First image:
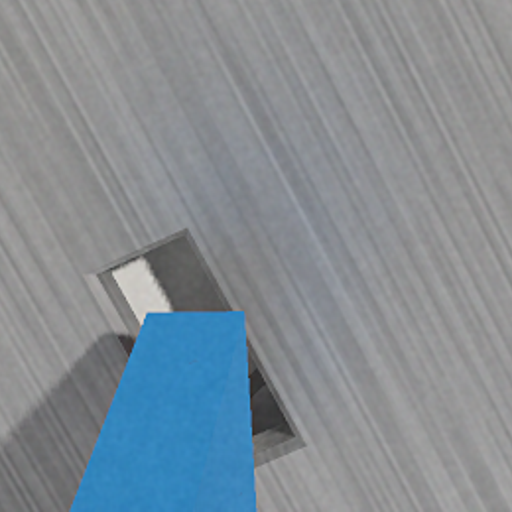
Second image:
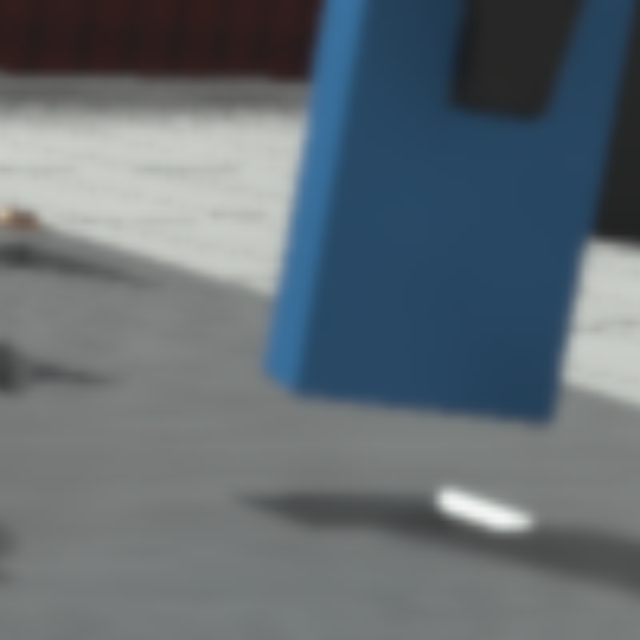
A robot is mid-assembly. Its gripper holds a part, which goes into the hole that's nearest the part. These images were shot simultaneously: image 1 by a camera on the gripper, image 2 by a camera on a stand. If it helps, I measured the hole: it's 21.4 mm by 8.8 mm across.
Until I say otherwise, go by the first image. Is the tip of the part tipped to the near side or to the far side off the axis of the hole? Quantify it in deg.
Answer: 1° to the near side
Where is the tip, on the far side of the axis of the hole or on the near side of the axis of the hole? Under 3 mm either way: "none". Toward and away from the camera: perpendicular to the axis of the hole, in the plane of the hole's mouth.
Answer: none
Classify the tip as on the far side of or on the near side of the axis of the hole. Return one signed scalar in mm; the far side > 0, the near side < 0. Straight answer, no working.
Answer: 0.7
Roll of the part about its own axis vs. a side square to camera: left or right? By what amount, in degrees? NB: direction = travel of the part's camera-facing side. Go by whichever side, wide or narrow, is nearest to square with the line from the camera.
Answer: 17° left
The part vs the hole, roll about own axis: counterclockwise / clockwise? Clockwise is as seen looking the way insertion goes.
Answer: clockwise
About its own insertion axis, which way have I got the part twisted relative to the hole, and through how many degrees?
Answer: Clockwise, through 24 degrees.
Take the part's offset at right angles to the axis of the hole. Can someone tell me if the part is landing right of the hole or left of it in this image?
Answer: It's landing right of it.
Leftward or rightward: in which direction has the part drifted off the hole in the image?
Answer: Rightward
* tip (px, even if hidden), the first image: (204, 423)
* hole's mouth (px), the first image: (195, 361)
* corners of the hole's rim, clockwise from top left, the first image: (94, 278), (183, 238), (295, 442), (207, 479)
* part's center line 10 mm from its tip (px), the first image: (184, 495)
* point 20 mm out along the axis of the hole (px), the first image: (161, 495)
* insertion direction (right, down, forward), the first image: [0.05, -0.22, 0.98]
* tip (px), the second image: (407, 401)
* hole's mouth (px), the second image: (382, 510)
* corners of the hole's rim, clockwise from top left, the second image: (235, 497), (443, 495), (524, 522), (315, 526)
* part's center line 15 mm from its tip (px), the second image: (443, 203)
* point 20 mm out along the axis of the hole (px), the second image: (425, 244)
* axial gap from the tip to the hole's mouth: 8.0 mm
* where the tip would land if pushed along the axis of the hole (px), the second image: (390, 506)
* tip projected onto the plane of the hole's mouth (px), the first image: (215, 373)
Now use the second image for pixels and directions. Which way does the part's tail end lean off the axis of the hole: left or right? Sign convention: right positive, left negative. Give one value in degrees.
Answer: 1
